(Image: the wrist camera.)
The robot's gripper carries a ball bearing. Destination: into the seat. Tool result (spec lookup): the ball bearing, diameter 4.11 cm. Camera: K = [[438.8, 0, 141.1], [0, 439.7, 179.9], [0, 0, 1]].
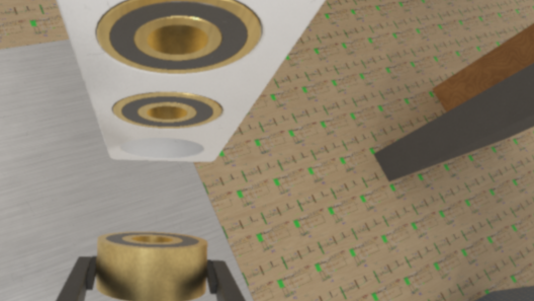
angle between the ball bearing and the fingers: 72.5°
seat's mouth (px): [161, 149]

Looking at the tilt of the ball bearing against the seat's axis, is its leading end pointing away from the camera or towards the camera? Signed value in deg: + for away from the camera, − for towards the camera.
-11.6

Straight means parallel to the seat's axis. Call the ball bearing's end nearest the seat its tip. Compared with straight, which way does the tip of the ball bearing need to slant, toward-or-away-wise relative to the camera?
Away from the camera

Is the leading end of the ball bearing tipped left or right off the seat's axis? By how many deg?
0.6° right
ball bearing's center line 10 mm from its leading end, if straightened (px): [151, 266]
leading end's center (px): [152, 239]

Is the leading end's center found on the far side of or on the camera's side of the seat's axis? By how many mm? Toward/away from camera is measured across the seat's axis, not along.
49 mm to the camera's side

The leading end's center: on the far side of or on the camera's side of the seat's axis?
camera's side
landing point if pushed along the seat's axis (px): [155, 118]
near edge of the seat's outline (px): [162, 138]
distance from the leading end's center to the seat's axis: 50 mm
